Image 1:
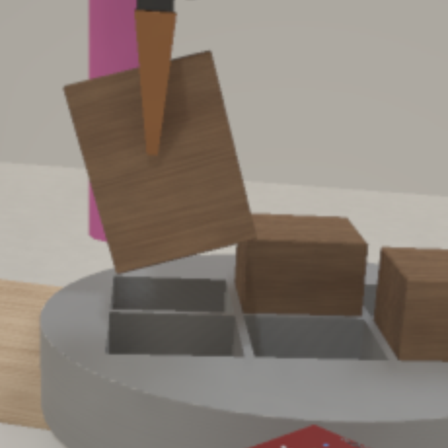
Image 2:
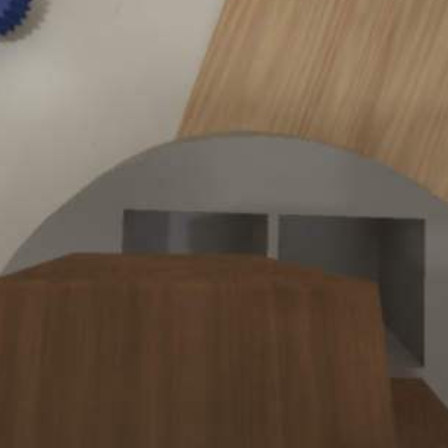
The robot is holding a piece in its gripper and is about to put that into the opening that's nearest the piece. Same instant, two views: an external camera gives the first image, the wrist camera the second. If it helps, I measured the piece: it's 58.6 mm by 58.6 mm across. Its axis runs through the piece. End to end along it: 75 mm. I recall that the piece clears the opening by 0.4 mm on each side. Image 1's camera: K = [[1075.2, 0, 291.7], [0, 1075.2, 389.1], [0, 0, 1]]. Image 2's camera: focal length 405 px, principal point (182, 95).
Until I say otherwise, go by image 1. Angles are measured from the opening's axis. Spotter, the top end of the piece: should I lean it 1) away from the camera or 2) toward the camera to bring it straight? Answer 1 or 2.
2
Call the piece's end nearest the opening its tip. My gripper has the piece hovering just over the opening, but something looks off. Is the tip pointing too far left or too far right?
Too far right.
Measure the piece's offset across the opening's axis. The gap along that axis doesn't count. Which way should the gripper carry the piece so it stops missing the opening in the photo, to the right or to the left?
It should carry it to the left.
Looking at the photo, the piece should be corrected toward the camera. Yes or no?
No
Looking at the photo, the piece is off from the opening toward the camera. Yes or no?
Yes
